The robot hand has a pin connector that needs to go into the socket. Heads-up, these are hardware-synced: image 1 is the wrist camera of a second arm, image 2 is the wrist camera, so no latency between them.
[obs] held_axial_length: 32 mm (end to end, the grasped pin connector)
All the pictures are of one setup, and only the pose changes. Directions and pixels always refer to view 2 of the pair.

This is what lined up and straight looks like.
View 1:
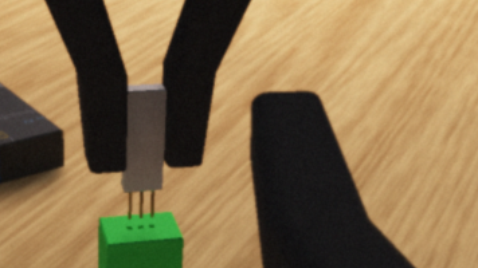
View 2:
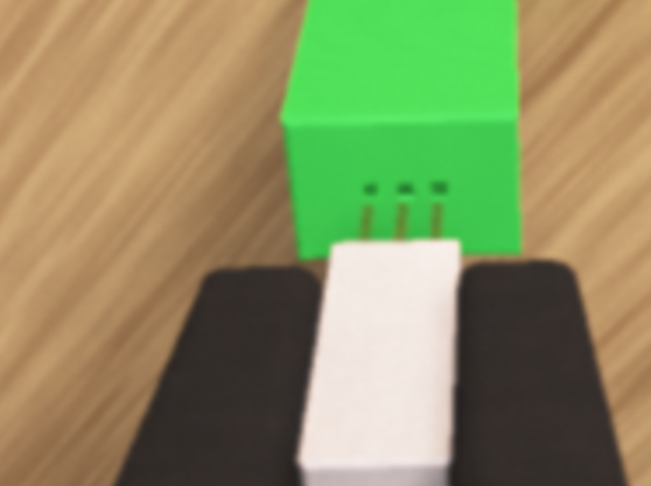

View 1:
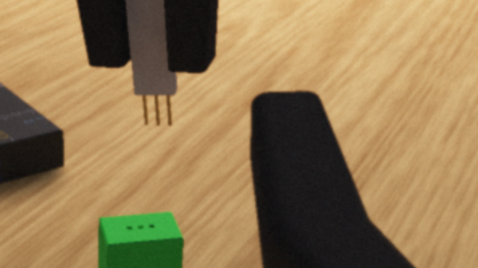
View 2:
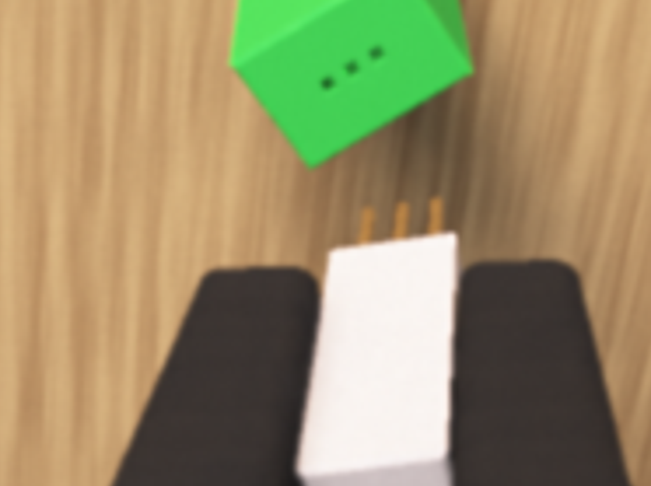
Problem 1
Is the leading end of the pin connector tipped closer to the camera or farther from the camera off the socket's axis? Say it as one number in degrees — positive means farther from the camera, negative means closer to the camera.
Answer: -3
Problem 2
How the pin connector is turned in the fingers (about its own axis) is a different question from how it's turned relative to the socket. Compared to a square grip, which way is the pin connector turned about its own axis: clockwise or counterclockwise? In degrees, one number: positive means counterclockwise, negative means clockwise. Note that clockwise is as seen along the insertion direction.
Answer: 8
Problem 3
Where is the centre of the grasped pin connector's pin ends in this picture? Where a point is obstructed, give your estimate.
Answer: (403, 207)
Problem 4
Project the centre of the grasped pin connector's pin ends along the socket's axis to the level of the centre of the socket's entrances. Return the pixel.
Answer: (392, 71)

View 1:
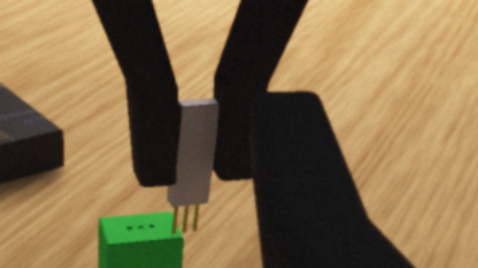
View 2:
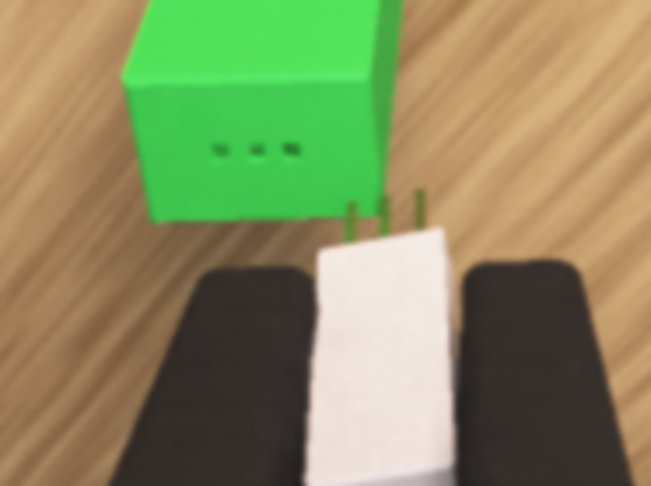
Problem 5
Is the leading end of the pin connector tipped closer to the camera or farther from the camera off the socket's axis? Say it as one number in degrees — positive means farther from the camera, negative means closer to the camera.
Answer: 1
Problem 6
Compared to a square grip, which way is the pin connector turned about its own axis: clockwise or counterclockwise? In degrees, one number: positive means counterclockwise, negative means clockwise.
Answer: 9
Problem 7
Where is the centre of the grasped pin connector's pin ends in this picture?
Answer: (386, 199)
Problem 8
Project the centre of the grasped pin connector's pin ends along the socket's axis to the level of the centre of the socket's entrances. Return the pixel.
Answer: (386, 197)

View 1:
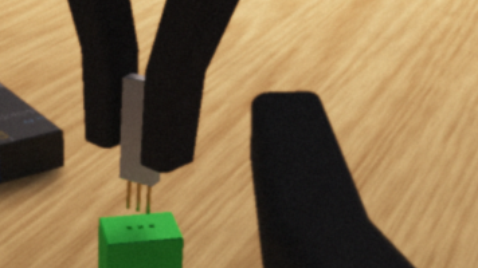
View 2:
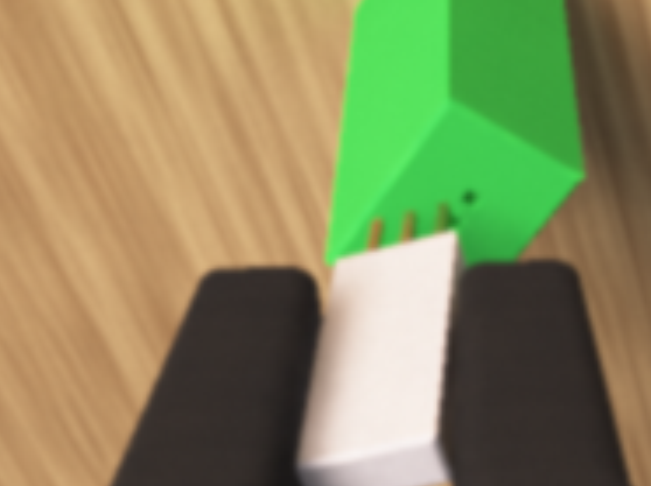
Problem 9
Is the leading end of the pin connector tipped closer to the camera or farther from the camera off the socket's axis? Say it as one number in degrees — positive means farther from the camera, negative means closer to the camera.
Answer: 4
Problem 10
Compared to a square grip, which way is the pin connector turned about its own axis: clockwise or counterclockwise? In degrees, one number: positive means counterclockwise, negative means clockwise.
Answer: 15
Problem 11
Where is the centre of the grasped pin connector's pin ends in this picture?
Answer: (411, 214)
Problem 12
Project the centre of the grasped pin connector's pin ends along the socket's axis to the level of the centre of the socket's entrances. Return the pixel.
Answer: (412, 199)

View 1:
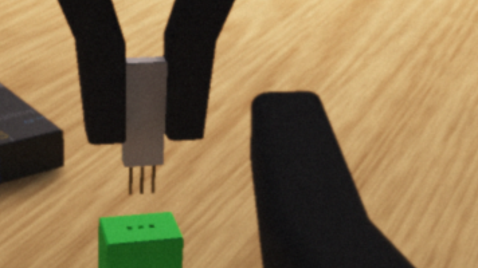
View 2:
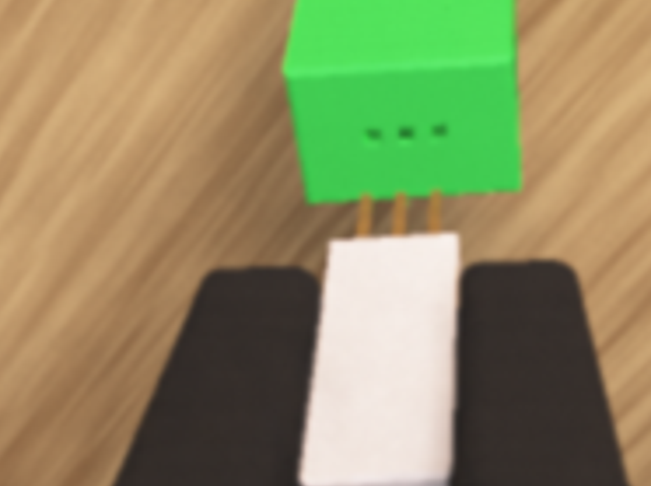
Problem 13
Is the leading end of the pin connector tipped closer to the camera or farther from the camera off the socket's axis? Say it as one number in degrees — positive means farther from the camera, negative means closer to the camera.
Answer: 0
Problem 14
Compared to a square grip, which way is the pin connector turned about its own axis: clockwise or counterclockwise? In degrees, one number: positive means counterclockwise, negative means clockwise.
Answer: 2
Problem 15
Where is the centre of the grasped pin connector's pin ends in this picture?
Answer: (401, 196)
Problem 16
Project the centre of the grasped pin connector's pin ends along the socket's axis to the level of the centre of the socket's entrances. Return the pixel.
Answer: (406, 133)

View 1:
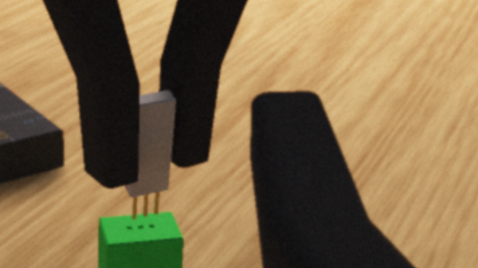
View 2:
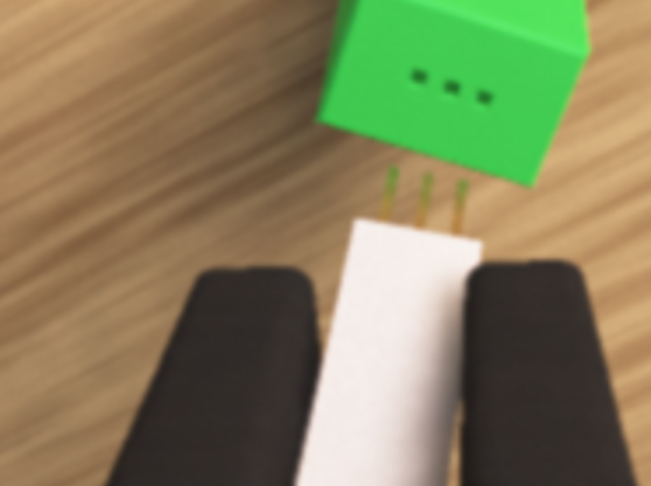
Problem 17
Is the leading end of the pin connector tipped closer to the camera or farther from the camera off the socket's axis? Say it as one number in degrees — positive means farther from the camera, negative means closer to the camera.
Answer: -11
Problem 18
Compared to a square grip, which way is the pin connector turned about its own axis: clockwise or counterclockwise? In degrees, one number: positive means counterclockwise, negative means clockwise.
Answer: -11
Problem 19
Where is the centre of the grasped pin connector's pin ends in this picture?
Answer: (428, 177)
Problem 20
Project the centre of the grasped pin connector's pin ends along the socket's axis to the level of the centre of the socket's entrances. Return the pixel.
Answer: (431, 140)
